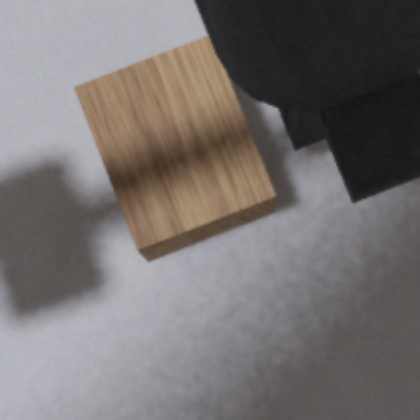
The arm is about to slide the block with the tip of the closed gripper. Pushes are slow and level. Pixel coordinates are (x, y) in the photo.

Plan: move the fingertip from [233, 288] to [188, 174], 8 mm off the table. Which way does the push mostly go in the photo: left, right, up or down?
up

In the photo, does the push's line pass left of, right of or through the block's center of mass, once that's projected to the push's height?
Through it

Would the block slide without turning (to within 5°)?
Yes.
